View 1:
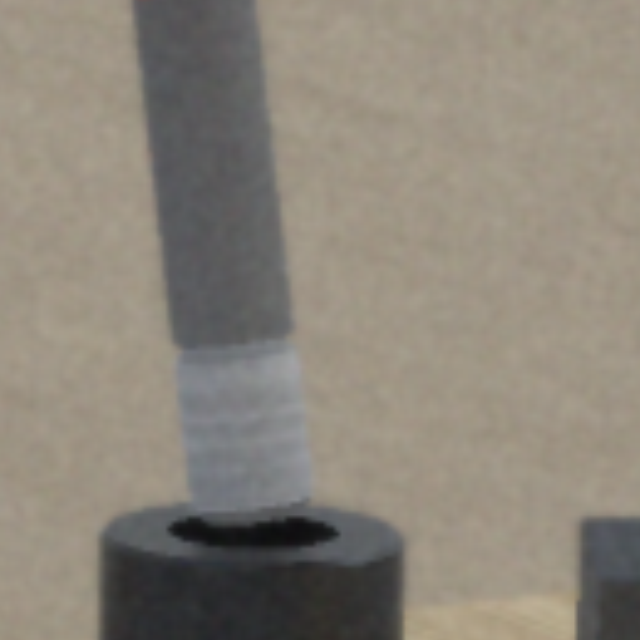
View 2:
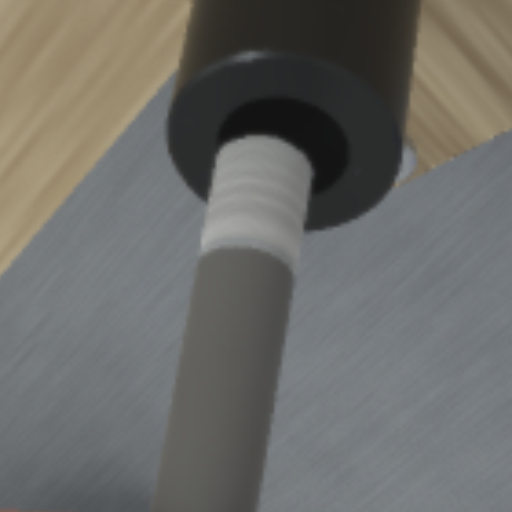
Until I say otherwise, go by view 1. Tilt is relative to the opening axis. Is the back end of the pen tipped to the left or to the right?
left
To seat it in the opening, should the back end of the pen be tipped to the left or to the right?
right
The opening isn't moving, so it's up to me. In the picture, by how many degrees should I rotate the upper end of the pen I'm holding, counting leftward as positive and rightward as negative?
-8°
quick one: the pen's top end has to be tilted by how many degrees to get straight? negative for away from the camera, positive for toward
+5°
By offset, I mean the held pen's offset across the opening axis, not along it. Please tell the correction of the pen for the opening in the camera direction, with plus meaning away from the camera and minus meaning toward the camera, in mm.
-1 mm
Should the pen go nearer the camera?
Yes
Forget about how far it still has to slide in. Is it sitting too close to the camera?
No
